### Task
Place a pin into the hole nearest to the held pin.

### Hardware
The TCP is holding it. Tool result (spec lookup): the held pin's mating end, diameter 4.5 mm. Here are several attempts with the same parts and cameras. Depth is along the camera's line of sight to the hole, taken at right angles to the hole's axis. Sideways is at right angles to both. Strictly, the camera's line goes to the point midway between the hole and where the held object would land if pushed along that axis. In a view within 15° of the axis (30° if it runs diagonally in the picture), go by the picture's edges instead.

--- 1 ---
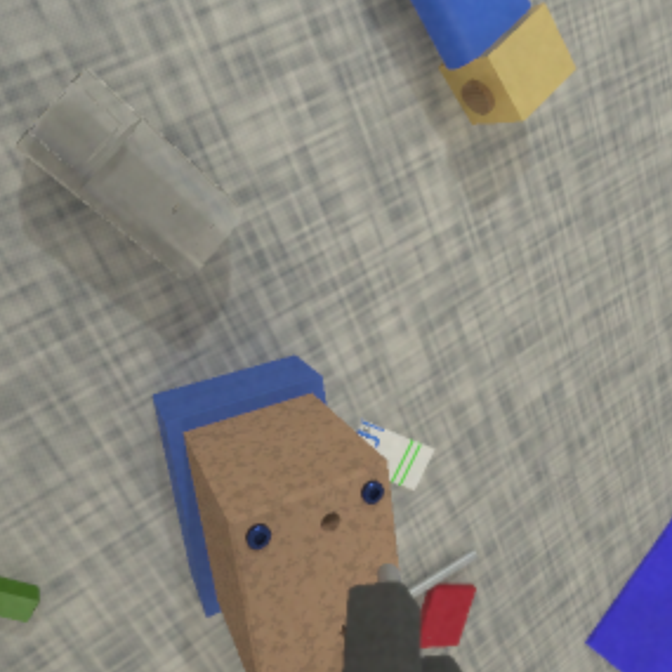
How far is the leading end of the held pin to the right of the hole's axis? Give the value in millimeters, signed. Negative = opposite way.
2.5
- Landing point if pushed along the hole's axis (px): x=338, y=513

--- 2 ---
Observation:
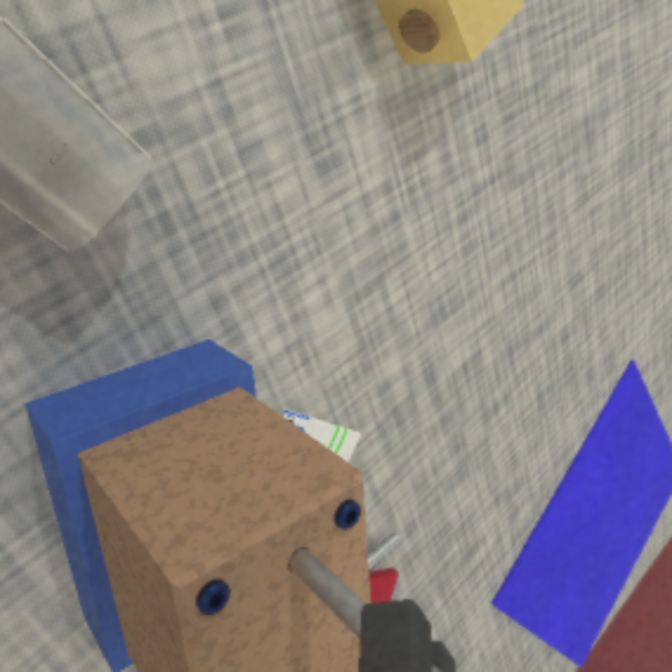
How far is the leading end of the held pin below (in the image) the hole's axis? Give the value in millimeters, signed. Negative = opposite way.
0.0
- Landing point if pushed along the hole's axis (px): x=299, y=559

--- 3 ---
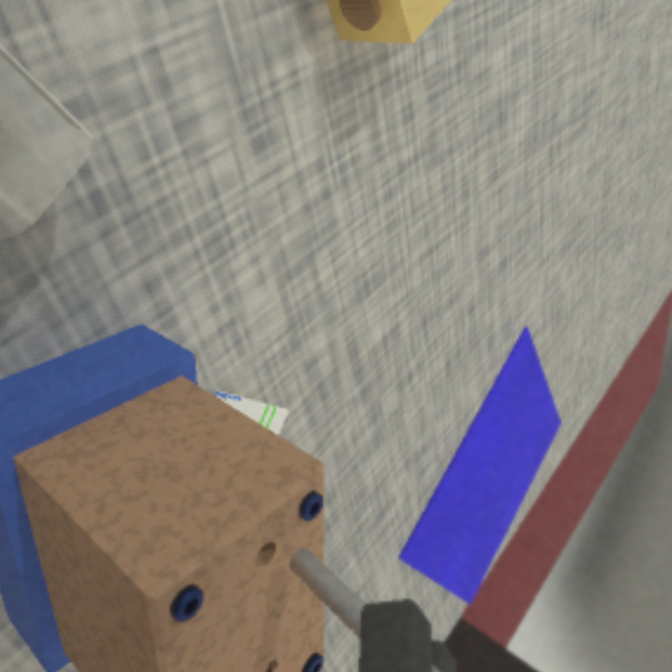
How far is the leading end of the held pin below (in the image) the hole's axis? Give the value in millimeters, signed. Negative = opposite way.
-2.7
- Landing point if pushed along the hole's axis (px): x=280, y=545
